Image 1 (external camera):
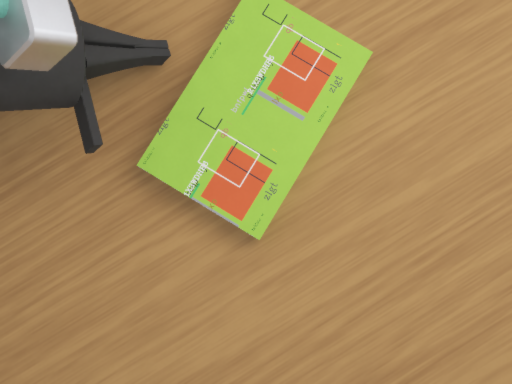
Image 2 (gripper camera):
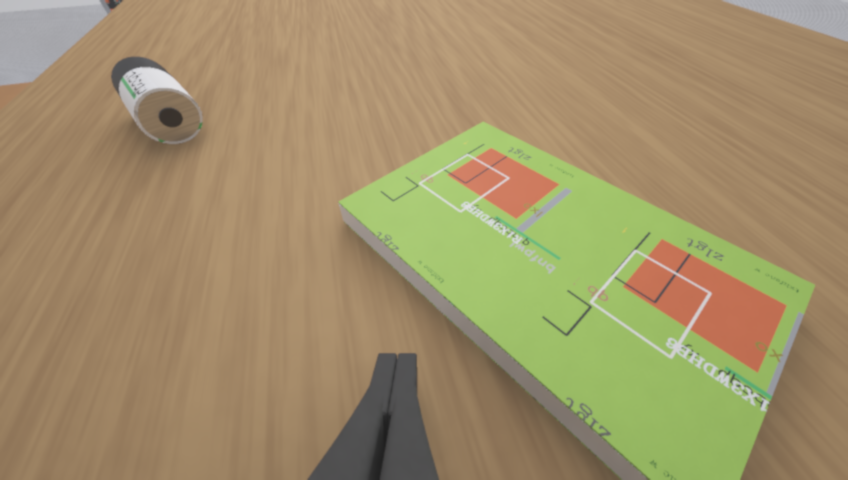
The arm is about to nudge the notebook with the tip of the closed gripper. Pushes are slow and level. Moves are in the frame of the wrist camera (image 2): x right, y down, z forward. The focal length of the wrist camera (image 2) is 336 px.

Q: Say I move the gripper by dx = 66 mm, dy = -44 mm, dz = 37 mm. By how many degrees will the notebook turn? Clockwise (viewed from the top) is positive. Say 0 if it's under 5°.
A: 0

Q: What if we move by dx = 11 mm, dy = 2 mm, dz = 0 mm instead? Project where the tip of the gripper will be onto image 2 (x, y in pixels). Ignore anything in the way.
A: (432, 381)

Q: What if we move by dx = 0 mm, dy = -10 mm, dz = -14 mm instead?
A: (394, 359)
